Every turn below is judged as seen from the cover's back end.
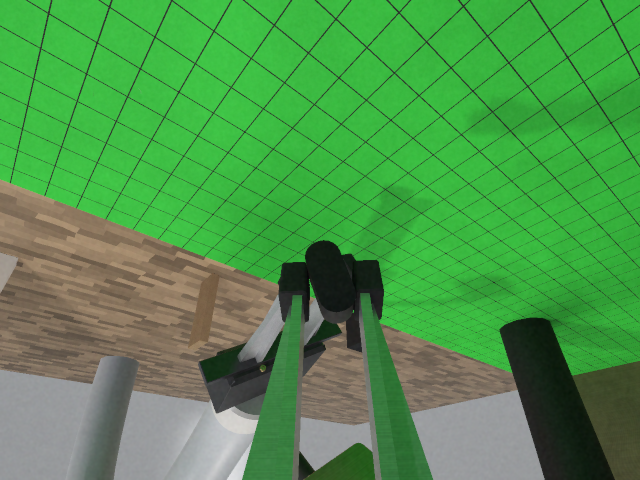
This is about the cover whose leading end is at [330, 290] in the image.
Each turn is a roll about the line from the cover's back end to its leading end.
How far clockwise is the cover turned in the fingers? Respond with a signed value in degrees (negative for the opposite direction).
-18
